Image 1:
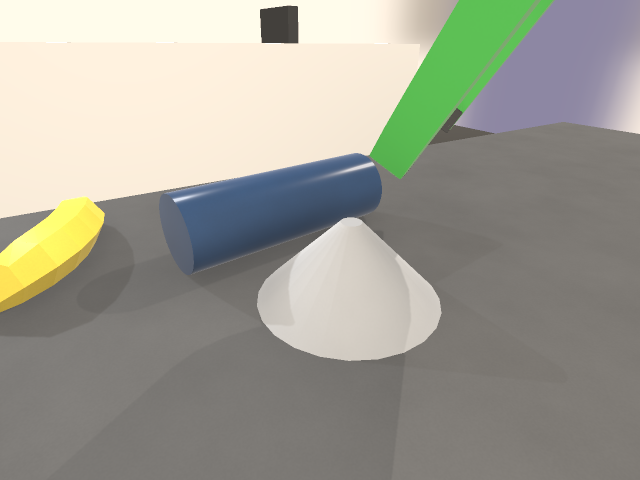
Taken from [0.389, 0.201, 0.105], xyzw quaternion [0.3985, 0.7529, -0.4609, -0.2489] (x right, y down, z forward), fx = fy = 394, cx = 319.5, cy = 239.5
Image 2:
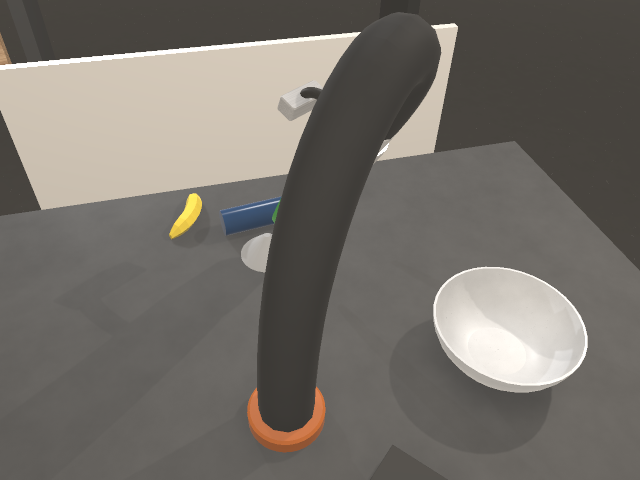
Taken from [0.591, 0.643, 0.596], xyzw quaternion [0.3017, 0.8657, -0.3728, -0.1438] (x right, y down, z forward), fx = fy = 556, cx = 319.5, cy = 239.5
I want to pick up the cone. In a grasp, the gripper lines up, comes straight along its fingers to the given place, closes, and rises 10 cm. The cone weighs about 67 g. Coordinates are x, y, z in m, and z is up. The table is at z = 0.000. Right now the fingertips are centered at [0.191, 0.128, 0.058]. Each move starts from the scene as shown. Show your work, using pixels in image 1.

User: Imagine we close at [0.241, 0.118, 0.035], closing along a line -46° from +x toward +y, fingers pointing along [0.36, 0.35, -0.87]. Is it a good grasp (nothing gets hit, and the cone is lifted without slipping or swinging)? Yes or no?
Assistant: Open fingertips: [245, 215] and [447, 202]
Their height above the table: 0.035 m
Way in: clear.
Between the pads: nothing. They close 0.007 m short of it.
Answer: No

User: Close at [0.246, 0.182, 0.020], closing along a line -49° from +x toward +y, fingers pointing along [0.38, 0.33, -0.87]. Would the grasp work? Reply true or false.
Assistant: Open fingertips: [364, 293] and [596, 278]
Their height above the table: 0.020 m
Way in: a finger hits the cone at [356, 257].
Answer: false

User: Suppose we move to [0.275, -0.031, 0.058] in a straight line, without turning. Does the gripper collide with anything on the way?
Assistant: Path of the gripper's tip: [417, 141] to [90, 131]
Height above the table: 0.058 m to 0.058 m
Nothing is in the way.
Answer: No.
